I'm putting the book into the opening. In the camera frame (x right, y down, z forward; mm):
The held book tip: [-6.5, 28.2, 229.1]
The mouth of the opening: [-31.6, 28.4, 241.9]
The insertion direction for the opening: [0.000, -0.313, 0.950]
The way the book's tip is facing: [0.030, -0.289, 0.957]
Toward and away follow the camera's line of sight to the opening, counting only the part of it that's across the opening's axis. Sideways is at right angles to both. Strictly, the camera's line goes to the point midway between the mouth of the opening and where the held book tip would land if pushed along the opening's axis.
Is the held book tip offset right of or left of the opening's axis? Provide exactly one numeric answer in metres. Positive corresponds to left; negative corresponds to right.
-0.024
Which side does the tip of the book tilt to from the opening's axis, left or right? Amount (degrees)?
right, 2 deg
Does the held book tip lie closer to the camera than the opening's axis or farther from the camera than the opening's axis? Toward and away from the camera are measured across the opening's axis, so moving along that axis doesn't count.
closer
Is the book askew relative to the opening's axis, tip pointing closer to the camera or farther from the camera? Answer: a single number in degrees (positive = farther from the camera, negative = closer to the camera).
+1
